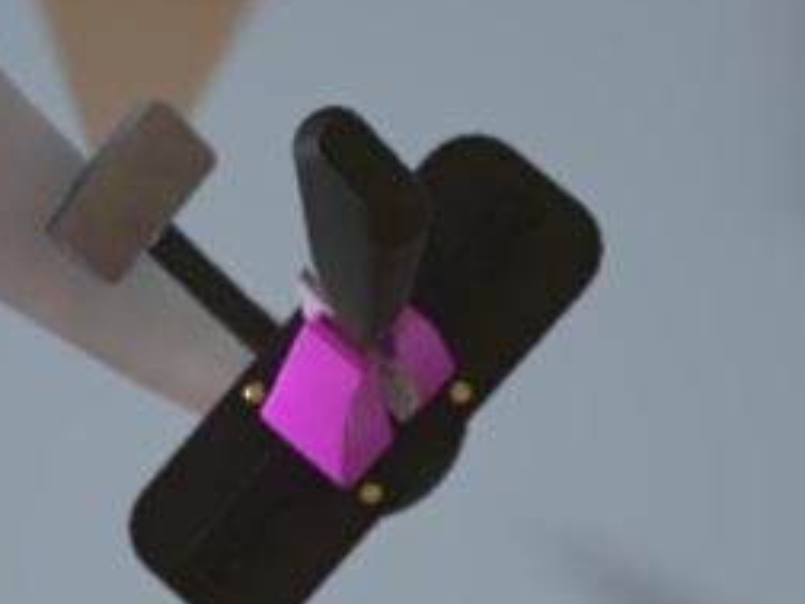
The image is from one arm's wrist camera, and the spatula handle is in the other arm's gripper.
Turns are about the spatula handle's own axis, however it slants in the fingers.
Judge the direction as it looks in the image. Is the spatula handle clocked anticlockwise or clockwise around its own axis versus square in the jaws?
Clockwise

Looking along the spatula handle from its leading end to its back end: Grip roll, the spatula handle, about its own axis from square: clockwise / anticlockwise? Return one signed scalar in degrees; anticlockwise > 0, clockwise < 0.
-6.9

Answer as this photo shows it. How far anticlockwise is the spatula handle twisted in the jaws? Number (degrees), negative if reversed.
-6.9

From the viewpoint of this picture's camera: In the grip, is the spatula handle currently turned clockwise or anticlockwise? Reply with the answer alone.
Clockwise
